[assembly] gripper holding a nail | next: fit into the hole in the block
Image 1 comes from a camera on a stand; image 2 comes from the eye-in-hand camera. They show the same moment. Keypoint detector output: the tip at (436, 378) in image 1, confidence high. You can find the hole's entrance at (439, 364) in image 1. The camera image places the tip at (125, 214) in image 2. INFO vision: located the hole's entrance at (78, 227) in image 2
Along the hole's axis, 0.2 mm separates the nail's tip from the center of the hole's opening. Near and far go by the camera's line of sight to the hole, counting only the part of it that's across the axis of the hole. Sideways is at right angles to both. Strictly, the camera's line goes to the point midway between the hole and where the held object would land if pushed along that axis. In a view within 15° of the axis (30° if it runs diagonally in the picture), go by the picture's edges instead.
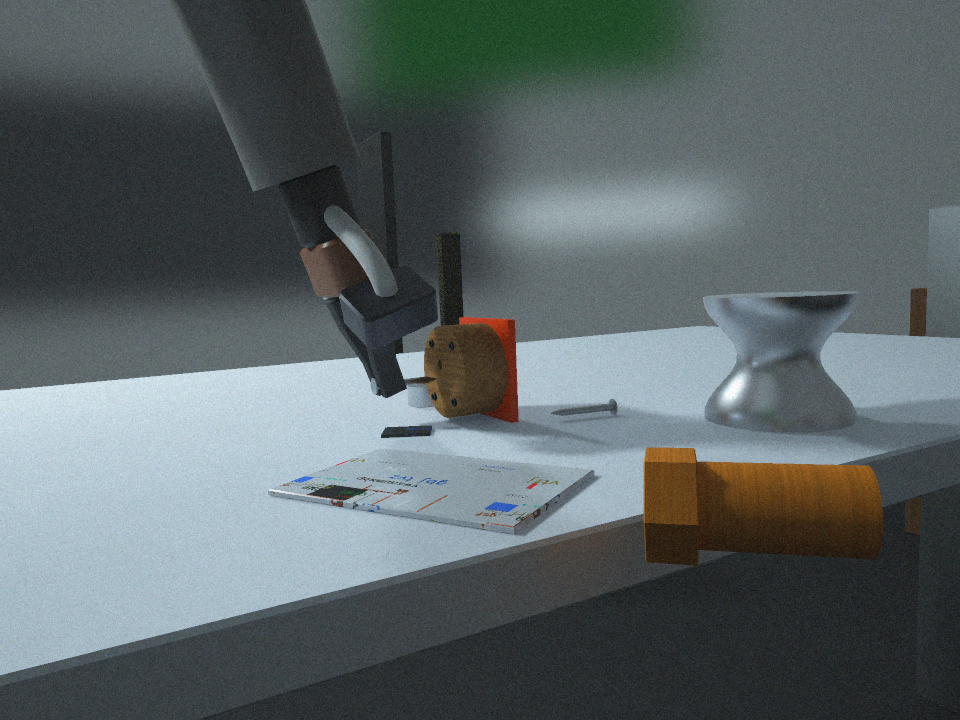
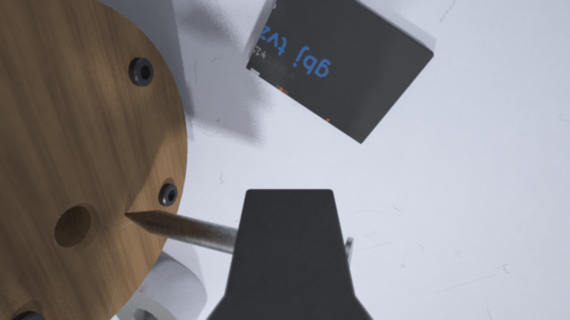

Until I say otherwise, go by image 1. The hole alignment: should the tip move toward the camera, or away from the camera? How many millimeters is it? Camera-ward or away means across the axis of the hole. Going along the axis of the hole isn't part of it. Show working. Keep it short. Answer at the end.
Image 1: tip at (436, 378), hole at (439, 364)
Image 2: tip at (125, 214), hole at (78, 227)
Let g be the gap along the axis, d the offset away from image 1's camera, and s the offset downward in image 1
s ≈ 9.7 mm
In image 1 it looks 2.9 mm out along the axis: 0.9 g + 0.43 d = 2.9
In image 2 it looks -5.2 mm across the axis (down is positive): 0.5 d - 0.87 s = -5.2
Solving: g = 0.1 mm, d = 6.5 mm
=> Toward, 6.5 mm

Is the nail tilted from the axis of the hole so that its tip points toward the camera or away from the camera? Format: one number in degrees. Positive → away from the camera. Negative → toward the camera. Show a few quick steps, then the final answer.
Tip at (436, 378)
30 mm back along its center line: (398, 383)
If it were straight, that would be at (398, 383)
The difference has a component of 0.0 px away from the camera
At about 0.54 px/mm, that's 0.0 / 0.54 = 0.0 mm
Its back end leans asin(0.0 / 30) = 0° that way
=> 0

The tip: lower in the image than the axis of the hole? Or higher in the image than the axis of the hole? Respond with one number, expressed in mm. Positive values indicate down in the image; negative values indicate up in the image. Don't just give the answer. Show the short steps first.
Tip at (436, 378), hole at (439, 364)
Gap along the axis ≈ 0.2 mm
Pushed straight in, it lands at (436, 378)
Its miss has a component of 13.5 px down in the image
Scale that way ≈ 1.38 px/mm
Offset = 13.5 / 1.38 = 9.8 mm
=> 9.8
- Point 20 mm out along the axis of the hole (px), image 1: (413, 367)
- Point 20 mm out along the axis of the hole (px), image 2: (171, 253)
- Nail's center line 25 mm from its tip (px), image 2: (229, 240)
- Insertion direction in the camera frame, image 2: [-0.95, -0.16, 0.28]
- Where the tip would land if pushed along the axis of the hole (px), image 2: (124, 214)

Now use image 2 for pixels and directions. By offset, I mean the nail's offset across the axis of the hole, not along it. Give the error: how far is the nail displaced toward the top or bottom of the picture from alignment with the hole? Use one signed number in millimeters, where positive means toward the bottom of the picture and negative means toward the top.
-4.7 mm
